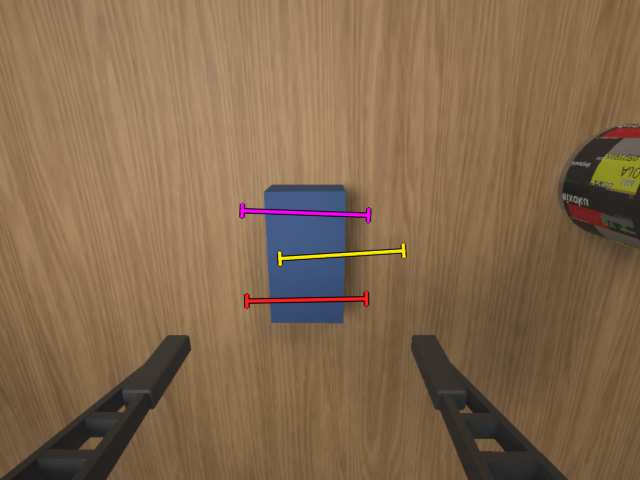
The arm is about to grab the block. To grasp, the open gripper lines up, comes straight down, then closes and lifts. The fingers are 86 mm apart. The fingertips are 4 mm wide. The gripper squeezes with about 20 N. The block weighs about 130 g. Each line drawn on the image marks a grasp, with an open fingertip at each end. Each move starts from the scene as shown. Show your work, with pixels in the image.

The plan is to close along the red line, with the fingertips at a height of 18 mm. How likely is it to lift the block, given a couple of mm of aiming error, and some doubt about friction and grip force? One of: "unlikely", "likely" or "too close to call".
Open fingertips: [246, 301] and [366, 298]
Way in: clear.
The fingers overlap it by 14 mm from their tips.
Width at the pads: 49 mm
Once gripped, the pads press on it head-on.
Weight: about 130 g
Center of mass: [307, 253], 35 mm horizontally from the middle of where it's gripped
The pads can hold that.
Answer: likely

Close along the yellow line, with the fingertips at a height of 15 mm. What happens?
Open fingertips: [279, 258] and [403, 250]
Way in: a finger hits the block at [274, 263].
Answer: A finger hits the block on the way in.
